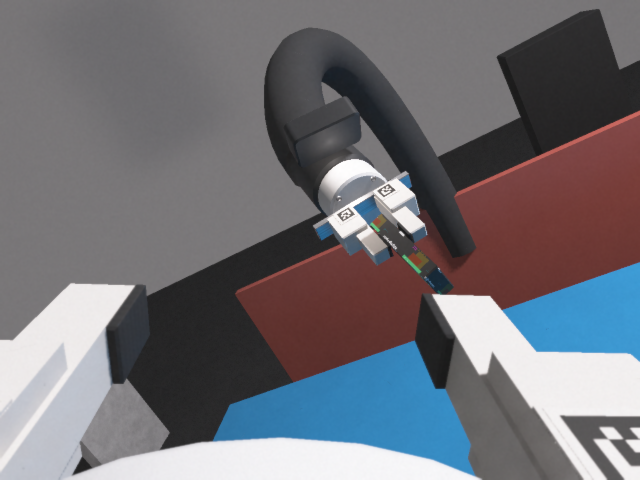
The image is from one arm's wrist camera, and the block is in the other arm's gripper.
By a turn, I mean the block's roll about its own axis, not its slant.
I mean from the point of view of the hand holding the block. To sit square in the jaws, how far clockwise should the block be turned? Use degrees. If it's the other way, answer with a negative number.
-16
